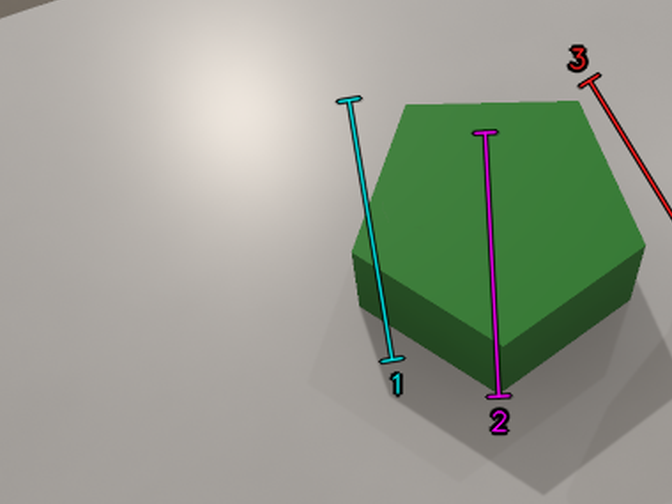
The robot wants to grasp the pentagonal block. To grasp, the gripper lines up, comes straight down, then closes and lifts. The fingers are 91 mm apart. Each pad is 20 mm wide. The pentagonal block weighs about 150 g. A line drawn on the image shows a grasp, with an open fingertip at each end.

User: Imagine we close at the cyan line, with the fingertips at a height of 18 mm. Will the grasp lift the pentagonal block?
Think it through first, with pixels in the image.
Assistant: Open fingertips: [349, 100] and [392, 359]
Way in: clear.
The fingers overlap it by 17 mm from their tips.
They meet a corner or a slope.
That's too steep for friction to hold.
Answer: No
